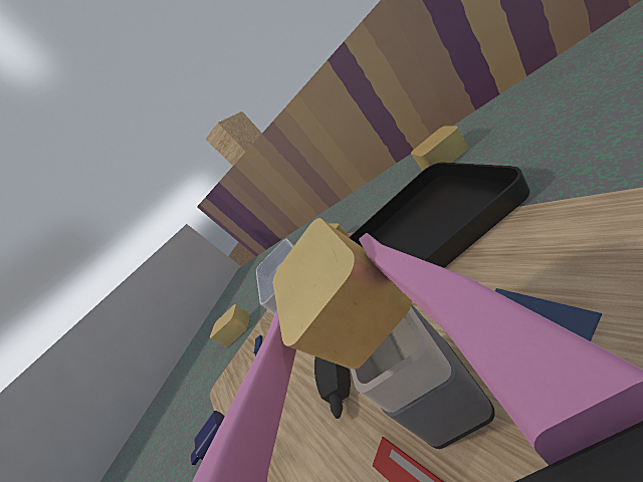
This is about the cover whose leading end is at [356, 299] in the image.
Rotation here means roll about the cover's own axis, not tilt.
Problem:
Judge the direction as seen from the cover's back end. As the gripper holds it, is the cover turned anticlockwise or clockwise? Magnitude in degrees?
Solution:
Anticlockwise, 8°

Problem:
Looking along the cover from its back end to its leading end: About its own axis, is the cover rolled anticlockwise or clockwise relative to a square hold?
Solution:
Anticlockwise

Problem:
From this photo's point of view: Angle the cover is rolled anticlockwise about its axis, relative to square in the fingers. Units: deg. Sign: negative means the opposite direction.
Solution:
8

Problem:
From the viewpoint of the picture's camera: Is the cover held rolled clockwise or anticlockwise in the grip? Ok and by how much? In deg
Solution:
Anticlockwise, 8°
